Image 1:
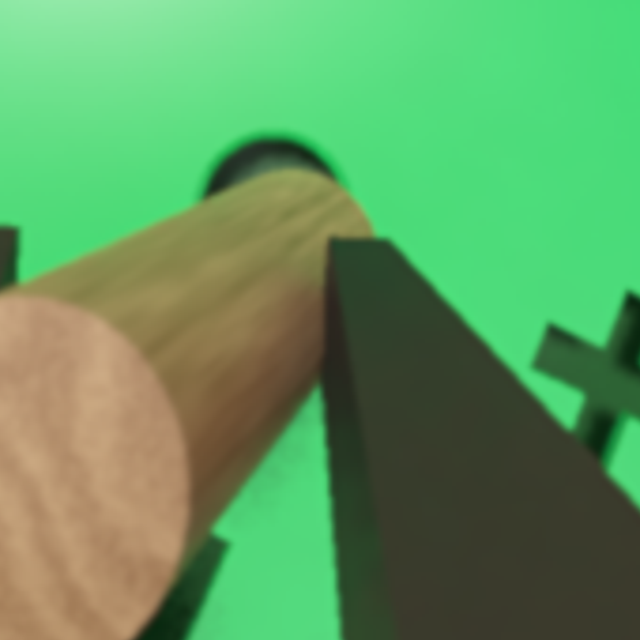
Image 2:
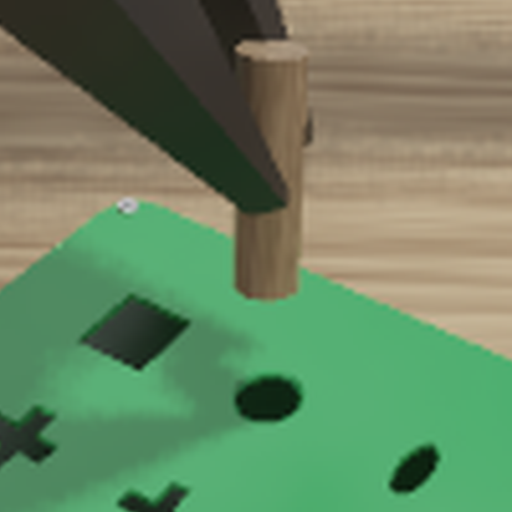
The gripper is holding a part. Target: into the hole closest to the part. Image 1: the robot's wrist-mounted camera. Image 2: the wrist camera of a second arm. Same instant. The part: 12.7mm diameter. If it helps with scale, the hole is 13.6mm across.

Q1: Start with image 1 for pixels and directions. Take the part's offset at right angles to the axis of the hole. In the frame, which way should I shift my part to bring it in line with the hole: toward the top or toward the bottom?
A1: bottom
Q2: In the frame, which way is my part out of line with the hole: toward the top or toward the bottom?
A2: top
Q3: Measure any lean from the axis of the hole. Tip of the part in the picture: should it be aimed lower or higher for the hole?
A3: higher
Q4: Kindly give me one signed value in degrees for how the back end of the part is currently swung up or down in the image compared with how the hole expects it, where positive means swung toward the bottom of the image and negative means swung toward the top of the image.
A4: -2°
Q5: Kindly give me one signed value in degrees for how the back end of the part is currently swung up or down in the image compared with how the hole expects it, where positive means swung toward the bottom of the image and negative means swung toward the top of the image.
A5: -2°
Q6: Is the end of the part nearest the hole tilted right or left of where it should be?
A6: right
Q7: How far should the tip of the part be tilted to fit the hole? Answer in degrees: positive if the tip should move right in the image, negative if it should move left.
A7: -17°
